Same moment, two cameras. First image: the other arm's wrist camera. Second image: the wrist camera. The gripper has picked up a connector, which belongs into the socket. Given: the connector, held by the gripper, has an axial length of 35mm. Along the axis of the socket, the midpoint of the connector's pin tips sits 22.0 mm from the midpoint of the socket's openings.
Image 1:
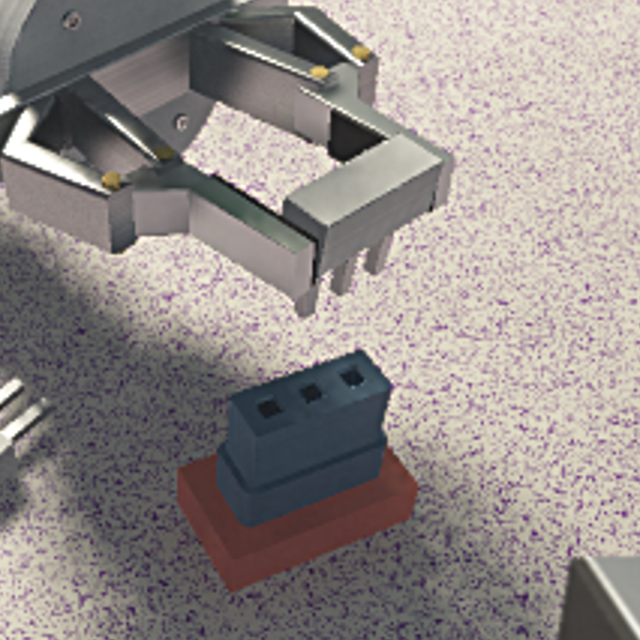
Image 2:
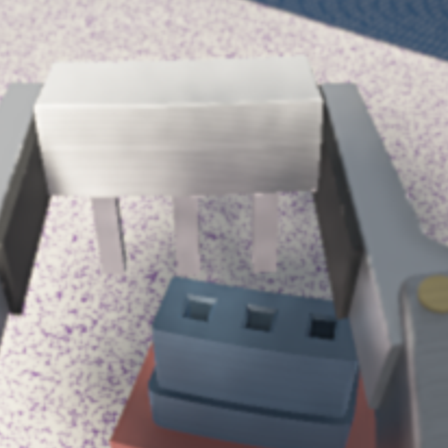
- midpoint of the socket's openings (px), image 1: (311, 391)
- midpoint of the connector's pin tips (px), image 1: (339, 290)
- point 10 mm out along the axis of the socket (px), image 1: (316, 363)
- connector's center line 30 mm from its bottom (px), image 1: (361, 194)
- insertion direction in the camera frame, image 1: [0.00, 0.70, 0.71]
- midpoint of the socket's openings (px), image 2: (259, 318)
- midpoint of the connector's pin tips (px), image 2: (189, 267)
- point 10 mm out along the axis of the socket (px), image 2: (261, 284)
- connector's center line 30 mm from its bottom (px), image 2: (180, 111)
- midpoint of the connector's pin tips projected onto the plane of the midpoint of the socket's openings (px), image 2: (192, 346)
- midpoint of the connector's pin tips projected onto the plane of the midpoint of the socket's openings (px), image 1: (328, 353)

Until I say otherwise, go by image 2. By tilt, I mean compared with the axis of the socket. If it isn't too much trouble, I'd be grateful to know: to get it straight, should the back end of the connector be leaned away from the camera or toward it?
Toward

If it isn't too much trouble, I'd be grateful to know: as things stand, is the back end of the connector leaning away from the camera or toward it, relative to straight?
Away

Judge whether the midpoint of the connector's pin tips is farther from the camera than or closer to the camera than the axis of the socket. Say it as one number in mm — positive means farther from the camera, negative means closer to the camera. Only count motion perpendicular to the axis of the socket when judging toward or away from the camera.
-7

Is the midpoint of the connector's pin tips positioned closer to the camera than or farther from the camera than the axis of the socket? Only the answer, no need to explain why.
closer

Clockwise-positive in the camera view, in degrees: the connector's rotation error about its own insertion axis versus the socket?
-15°

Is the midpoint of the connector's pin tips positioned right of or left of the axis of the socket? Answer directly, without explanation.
left

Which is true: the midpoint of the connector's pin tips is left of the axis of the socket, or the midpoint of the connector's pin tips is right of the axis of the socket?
left

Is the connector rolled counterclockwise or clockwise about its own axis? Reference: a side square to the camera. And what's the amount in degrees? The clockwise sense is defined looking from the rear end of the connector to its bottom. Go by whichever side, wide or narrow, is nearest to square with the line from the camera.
clockwise, 3 degrees
